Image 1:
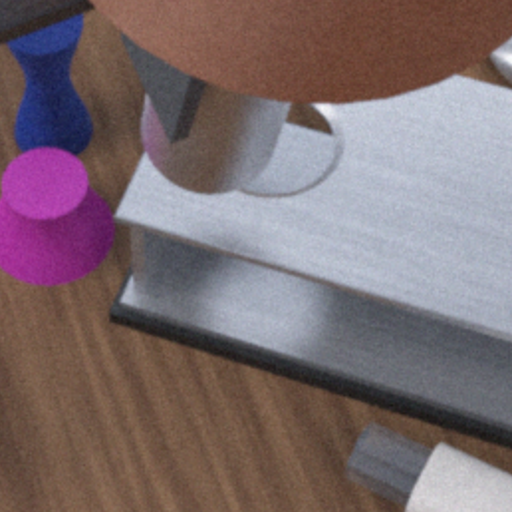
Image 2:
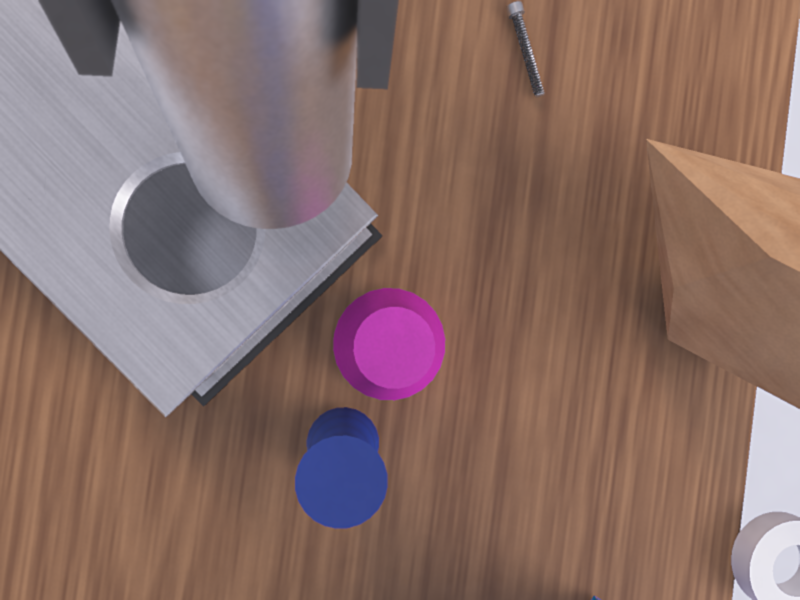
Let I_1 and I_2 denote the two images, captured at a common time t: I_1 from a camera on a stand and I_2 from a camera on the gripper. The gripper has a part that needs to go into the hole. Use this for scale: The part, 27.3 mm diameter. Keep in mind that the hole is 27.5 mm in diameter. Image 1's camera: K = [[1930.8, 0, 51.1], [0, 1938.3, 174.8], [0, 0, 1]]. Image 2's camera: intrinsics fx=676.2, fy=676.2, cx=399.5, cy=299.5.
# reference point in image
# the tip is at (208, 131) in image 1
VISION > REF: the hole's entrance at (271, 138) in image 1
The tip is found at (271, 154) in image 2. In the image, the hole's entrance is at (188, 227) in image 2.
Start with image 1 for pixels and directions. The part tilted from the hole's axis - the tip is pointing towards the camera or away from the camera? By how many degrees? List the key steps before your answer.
If it were straight, the part would be seen about 37° from end-on
It's seen about 23° from end-on
Its rear end leans 37 - 23 = 14° towards the camera, so its tip points away from the camera
Answer: 14 degrees away

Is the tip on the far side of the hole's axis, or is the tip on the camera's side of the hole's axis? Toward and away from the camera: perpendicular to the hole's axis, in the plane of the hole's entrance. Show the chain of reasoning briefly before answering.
Image 1: tip at (208, 131), hole at (271, 138)
Image 2: tip at (271, 154), hole at (188, 227)
Let g be the gap along the axis, d the offset away from image 1's camera, and s the offset to the right in image 1
s ≈ -13.0 mm
In image 1 it looks 0.9 mm out along the axis: 0.59 g + 0.8 d + 0.02 s = 0.9
In image 2 it looks -17.6 mm across the axis (down is positive): 1.0 d = -17.6
Solving: g = 25.8 mm, d = -17.6 mm
Answer: Camera's side
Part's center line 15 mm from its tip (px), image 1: (216, 101)
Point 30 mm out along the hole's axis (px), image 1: (275, 50)
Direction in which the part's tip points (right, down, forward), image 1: [-0.03, 0.36, 0.93]
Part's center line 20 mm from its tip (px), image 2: (258, 85)
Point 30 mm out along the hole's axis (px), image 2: (144, 204)
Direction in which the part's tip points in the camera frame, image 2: [-0.09, 0.28, 0.96]
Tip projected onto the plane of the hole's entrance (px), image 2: (285, 183)
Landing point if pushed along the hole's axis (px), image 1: (208, 204)
